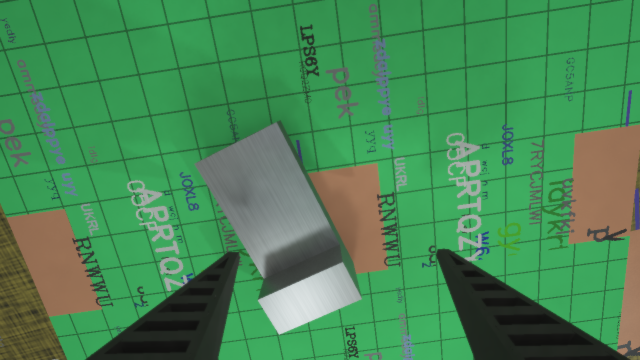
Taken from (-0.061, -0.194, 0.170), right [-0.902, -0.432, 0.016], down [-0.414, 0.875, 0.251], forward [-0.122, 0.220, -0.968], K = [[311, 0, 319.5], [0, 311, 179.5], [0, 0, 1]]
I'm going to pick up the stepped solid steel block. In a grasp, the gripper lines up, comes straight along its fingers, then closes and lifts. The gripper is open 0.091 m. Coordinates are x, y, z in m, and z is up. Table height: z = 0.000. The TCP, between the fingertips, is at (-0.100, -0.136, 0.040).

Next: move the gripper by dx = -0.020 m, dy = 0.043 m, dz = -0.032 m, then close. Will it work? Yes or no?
No

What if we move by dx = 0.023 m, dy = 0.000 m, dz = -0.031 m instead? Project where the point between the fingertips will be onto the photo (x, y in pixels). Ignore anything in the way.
(297, 210)

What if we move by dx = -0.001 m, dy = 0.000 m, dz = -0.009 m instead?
(339, 245)

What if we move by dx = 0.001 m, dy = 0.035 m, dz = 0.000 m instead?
(304, 312)

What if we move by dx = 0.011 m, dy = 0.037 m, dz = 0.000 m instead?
(282, 308)
